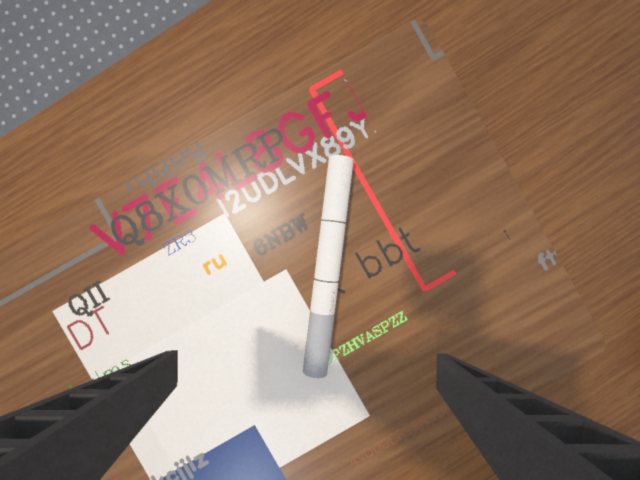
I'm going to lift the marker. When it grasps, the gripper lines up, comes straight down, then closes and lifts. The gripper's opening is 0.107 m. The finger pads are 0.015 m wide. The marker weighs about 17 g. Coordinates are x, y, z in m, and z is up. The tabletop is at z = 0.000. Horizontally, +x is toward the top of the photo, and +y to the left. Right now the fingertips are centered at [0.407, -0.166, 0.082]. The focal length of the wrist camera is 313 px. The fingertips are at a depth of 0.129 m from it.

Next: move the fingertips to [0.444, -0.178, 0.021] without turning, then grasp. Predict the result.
The fingers miss it, and close on air.
